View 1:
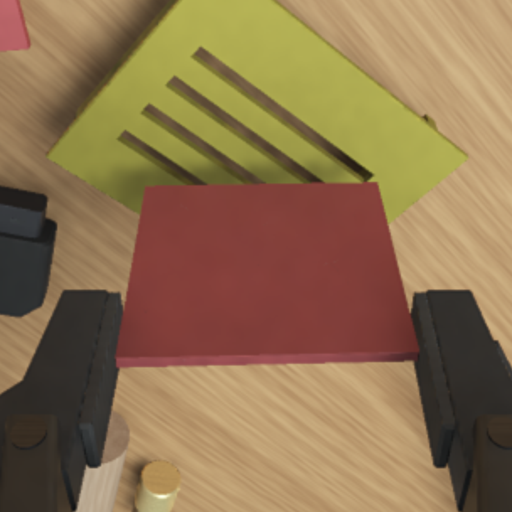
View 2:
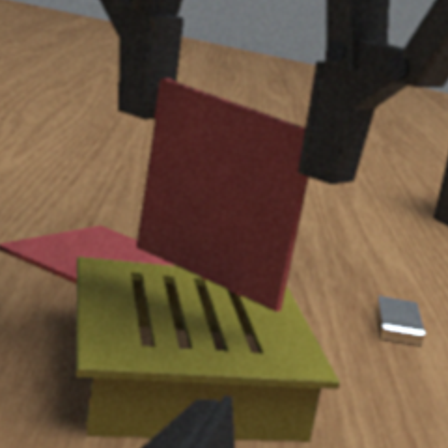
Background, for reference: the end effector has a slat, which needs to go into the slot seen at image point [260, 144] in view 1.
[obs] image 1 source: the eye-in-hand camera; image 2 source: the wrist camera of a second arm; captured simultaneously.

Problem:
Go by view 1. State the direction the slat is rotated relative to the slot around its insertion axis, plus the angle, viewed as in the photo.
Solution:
counterclockwise, 41°
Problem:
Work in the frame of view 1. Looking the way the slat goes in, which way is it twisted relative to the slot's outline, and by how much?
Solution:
Counterclockwise, 41°
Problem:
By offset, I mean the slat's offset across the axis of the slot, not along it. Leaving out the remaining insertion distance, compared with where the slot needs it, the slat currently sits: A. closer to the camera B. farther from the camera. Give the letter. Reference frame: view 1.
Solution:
B
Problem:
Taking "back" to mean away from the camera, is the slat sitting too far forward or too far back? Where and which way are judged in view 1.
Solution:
too far back
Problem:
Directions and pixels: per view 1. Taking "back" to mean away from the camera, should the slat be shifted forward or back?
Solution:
forward
